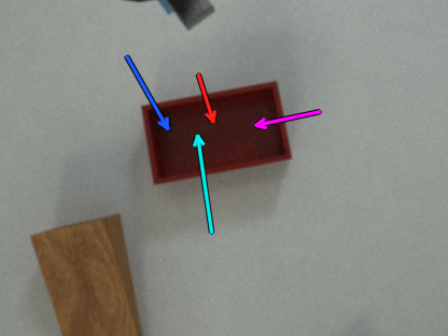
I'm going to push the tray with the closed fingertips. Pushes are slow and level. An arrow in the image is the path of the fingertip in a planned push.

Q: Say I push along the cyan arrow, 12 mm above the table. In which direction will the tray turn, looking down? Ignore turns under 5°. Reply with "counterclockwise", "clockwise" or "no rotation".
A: clockwise
